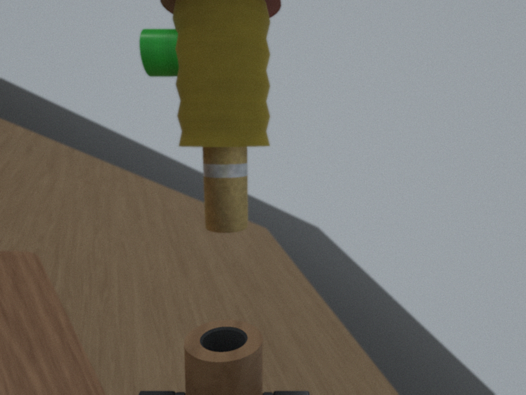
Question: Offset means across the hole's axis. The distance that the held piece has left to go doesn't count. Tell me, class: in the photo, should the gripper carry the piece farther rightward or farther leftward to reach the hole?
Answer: It should carry it farther leftward.
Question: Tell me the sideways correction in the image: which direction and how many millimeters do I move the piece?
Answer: Left, 1 mm
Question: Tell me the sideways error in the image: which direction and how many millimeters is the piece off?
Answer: Right, 1 mm
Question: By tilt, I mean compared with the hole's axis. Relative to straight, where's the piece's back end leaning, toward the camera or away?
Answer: It's leaning toward the camera.
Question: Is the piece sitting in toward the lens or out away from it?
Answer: out
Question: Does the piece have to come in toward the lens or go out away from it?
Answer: in
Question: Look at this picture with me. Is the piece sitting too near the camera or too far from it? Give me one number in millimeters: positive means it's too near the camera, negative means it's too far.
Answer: -1 mm
